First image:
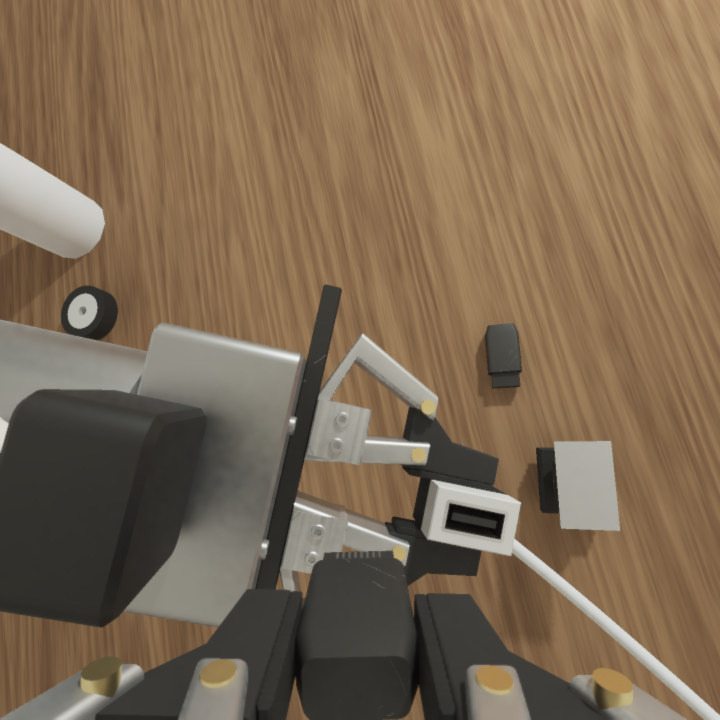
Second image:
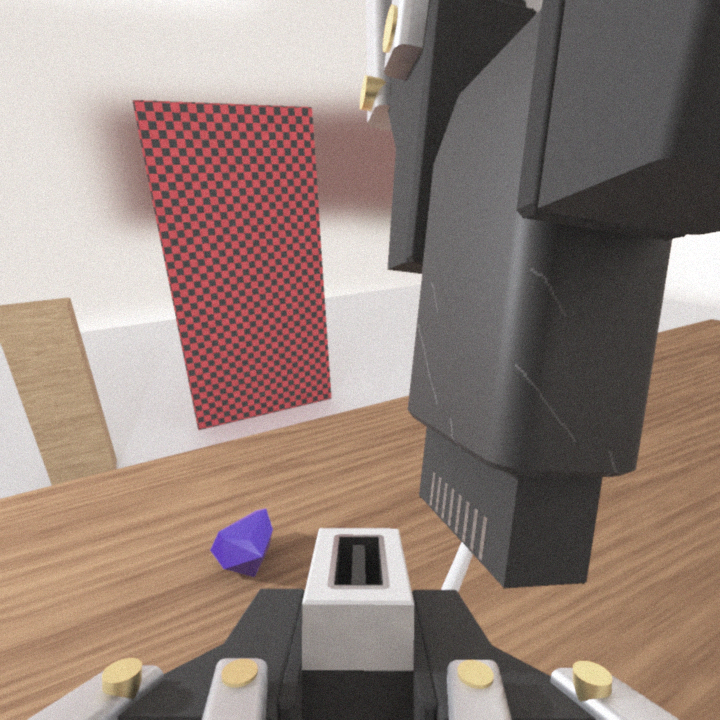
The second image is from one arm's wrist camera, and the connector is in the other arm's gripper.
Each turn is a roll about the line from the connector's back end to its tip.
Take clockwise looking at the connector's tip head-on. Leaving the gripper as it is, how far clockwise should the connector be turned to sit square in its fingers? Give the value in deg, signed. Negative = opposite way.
-3

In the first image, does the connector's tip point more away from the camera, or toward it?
away
